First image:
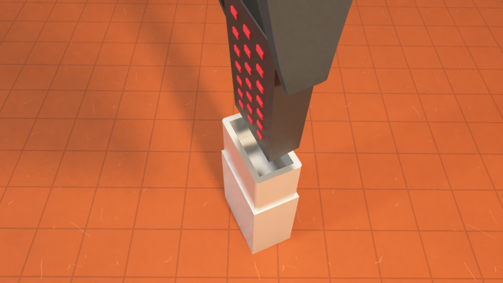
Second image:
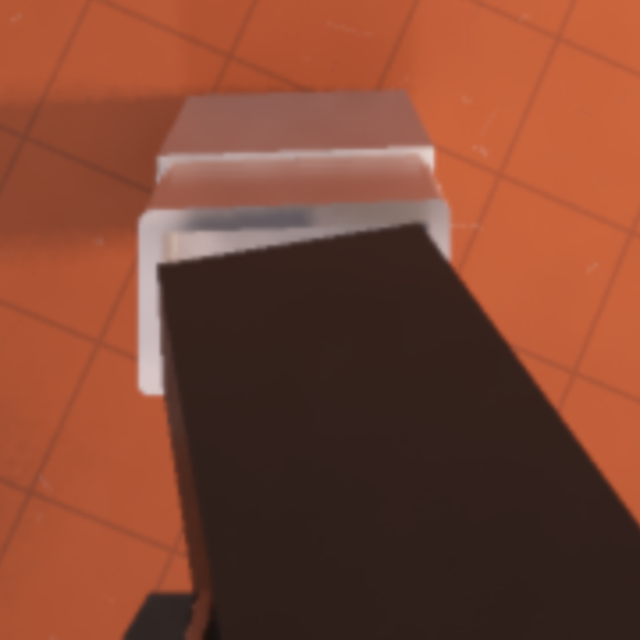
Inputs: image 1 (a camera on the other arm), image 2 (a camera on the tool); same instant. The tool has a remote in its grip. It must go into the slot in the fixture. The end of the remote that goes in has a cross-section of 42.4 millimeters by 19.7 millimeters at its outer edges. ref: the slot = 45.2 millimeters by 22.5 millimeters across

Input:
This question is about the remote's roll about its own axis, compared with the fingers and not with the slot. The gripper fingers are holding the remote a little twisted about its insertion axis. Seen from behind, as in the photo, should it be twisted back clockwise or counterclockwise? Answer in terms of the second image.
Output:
Clockwise

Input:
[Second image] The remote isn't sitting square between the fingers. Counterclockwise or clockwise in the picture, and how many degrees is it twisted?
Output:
Counterclockwise, 2°

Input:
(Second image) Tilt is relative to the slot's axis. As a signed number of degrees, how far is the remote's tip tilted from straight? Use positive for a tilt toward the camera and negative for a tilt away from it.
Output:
+7°

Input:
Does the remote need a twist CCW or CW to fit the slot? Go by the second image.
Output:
It needs a 3° twist CW.

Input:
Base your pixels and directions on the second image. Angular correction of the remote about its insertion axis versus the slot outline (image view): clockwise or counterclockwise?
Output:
clockwise

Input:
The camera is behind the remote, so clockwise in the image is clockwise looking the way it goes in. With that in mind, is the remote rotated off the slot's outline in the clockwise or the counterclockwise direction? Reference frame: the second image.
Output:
It's rotated off in the counterclockwise direction.

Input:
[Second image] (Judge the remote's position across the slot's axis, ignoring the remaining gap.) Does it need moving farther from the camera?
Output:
Yes.

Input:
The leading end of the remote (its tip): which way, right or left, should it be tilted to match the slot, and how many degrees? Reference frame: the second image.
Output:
Right, 11°

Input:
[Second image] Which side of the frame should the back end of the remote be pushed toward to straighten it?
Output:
Left

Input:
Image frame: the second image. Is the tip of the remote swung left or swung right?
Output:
It's swung left.
